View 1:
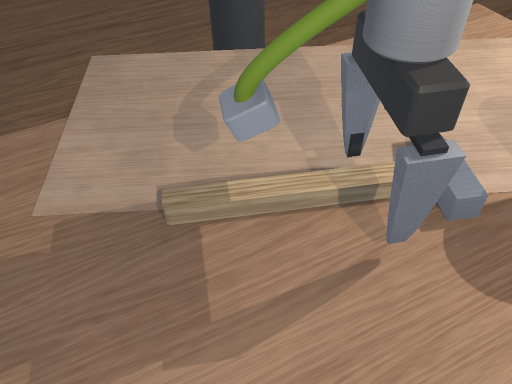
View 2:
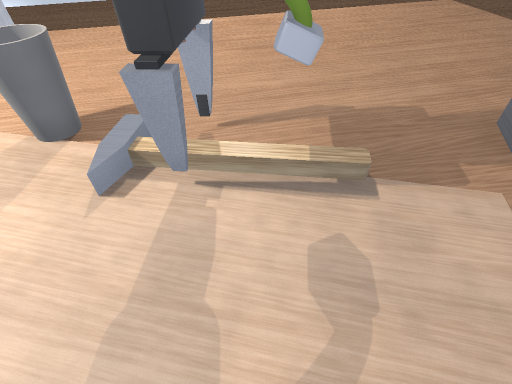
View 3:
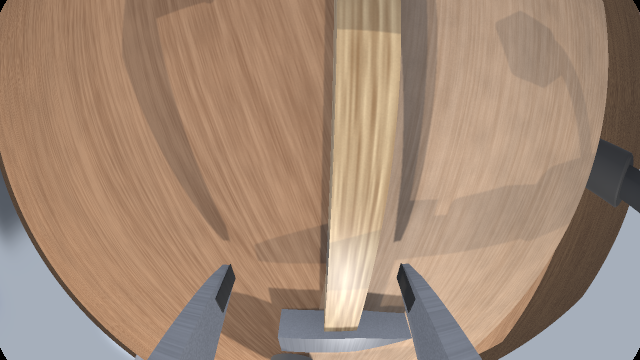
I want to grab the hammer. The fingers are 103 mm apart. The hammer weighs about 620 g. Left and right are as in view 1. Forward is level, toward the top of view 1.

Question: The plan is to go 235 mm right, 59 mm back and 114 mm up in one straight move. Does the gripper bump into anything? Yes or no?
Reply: Yes
